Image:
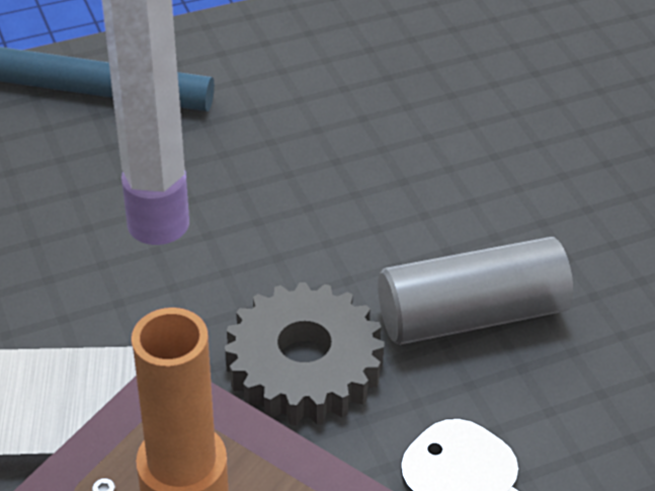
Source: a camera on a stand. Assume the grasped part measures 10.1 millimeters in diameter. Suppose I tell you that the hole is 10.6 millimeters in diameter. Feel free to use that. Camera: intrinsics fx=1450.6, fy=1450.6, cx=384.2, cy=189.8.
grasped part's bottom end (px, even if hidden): (158, 227)
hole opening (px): (169, 336)
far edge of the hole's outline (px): (167, 313)
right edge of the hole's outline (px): (199, 332)
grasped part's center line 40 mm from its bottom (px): (139, 32)
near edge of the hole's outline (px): (171, 359)
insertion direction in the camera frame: [-0.04, 0.72, 0.70]
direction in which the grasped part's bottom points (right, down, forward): [-0.04, 0.72, 0.69]
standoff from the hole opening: 27.5 mm
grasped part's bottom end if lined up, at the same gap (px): (159, 227)
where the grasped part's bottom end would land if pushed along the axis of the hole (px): (169, 336)
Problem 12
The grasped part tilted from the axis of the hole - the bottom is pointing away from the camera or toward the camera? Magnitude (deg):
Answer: 0 degrees
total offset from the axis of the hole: 0.1 mm
